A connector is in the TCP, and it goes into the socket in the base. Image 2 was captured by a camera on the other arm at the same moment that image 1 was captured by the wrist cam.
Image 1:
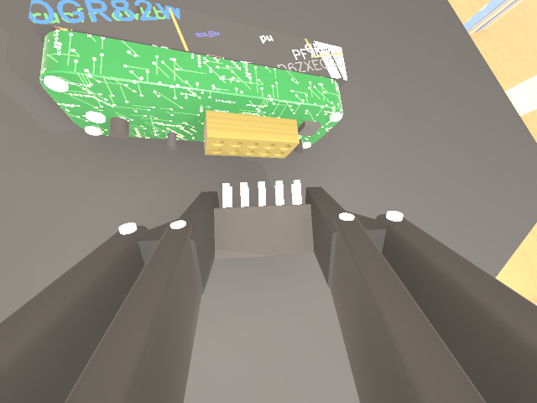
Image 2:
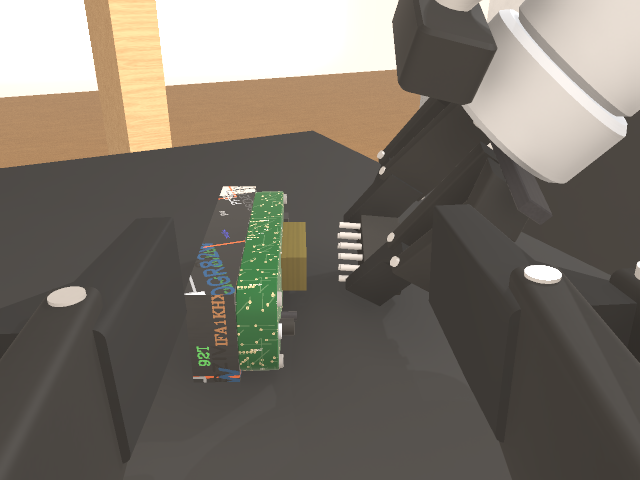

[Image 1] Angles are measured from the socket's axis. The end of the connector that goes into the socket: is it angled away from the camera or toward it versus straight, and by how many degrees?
Toward the camera, 4°

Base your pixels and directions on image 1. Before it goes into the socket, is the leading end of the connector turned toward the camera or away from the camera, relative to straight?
toward

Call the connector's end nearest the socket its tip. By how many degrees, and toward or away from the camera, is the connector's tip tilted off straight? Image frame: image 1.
4 degrees, toward the camera.

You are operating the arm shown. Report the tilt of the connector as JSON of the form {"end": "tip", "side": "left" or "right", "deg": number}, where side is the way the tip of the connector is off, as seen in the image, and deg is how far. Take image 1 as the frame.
{"end": "tip", "side": "right", "deg": 2}

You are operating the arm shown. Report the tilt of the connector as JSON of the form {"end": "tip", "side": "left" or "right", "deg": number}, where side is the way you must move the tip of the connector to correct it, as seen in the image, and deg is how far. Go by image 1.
{"end": "tip", "side": "left", "deg": 2}

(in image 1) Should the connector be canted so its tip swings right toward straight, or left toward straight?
Left

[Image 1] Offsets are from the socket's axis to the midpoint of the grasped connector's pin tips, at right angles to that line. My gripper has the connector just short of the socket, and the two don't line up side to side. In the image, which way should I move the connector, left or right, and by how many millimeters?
Left, 3.4 mm
